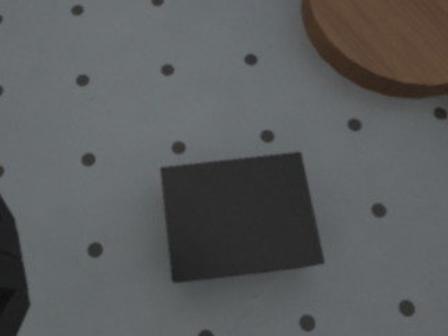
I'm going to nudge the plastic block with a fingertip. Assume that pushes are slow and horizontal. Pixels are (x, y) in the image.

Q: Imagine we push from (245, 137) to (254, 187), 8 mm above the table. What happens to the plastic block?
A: It slides, and turns clockwise by about 15° (seen from above).
